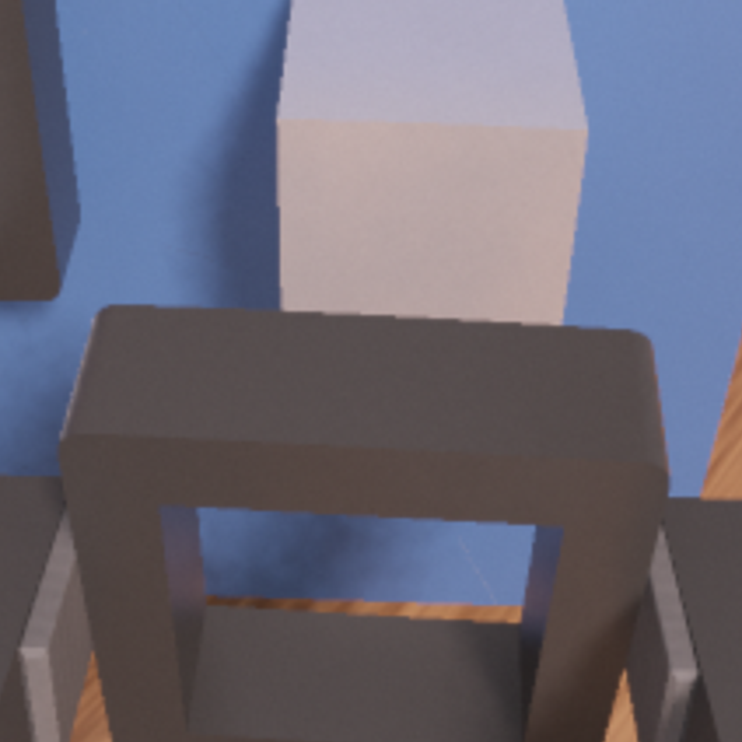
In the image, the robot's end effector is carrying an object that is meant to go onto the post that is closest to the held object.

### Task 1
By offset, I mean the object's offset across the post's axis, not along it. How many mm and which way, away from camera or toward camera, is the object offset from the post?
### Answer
5.2 mm away from the camera.
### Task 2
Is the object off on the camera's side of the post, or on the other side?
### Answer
the other side
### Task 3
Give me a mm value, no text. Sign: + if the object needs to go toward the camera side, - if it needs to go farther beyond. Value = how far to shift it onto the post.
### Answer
5.2
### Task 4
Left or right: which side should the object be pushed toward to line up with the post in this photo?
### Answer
right
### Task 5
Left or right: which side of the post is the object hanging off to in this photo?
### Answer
left
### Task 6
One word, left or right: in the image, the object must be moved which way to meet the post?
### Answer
right
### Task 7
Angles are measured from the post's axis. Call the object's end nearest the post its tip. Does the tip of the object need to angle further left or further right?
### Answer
Further left
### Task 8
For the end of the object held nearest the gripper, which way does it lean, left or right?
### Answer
left
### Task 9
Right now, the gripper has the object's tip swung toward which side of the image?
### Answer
Right
